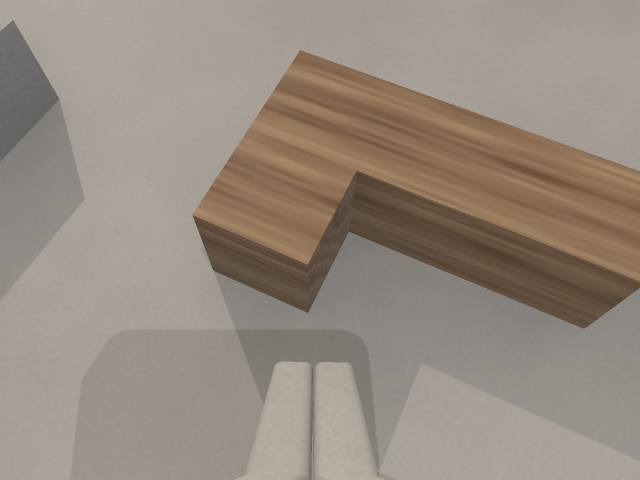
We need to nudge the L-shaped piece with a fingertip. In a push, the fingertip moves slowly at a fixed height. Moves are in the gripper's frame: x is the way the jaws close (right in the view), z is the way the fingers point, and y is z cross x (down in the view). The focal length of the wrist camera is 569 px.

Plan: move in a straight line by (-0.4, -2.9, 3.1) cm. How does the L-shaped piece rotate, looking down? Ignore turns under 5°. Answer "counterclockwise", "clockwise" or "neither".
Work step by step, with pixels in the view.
The push goes from (313, 392) to (298, 172).
In the view, it goes mostly up.
The center of mass is at (407, 196). Projected to the push's height, it's at (412, 176).
The push's line passes left of the center of mass.
Pushing up, left of the center of mass, turns it clockwise.
Answer: clockwise
